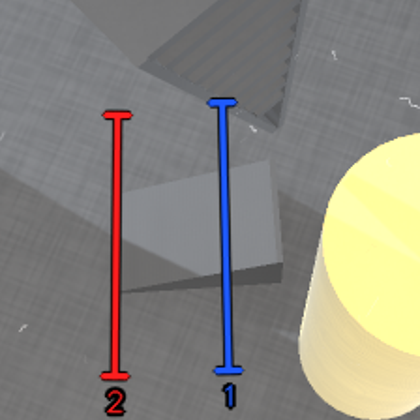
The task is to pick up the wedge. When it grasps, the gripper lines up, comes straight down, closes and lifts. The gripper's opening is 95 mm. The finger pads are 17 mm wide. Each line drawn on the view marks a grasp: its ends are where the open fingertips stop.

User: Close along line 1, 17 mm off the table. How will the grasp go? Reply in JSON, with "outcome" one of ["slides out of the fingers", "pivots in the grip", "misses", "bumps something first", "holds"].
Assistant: {"outcome": "holds"}
